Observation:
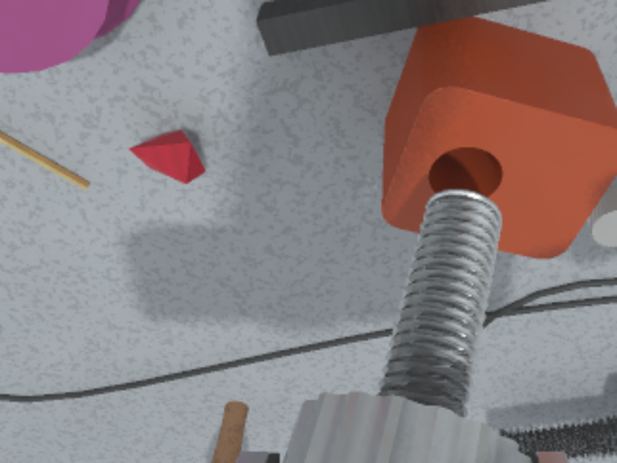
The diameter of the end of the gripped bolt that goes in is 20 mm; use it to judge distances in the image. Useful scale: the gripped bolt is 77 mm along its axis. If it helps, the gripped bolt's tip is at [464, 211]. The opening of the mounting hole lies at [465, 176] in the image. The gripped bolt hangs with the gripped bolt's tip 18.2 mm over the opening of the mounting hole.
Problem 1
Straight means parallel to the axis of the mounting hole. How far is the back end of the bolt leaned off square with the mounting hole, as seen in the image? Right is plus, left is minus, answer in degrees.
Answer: -15°
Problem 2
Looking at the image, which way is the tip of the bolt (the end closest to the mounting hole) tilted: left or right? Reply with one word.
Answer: right
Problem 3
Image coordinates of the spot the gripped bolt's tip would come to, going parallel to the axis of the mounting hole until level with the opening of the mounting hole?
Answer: [459, 166]
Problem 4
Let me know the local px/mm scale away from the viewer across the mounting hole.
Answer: 2.8
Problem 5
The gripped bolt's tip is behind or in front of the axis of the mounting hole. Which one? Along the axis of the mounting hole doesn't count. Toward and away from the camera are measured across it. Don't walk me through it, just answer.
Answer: In front
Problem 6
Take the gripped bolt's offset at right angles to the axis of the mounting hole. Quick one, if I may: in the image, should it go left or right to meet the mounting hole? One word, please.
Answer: right
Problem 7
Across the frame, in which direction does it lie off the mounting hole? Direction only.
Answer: left
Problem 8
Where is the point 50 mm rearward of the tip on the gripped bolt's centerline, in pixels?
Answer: [422, 400]
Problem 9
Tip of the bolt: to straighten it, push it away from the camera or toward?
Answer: Away
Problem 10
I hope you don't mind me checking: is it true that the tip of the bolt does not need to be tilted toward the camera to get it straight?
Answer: Yes
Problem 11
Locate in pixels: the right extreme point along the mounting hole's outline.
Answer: [502, 172]
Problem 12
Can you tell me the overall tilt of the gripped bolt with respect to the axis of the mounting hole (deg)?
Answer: 18°
